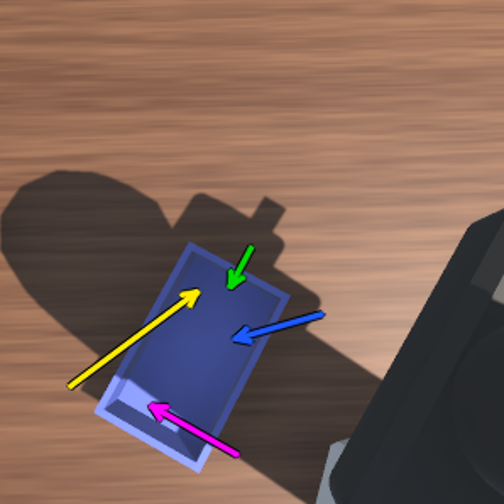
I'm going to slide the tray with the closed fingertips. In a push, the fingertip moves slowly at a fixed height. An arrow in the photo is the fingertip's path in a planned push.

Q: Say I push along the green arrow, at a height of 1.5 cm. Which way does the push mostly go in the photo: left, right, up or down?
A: down

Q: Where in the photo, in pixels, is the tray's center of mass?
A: (197, 349)

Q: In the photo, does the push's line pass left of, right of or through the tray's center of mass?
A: Through it

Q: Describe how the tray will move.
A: It slides along with almost no turn.
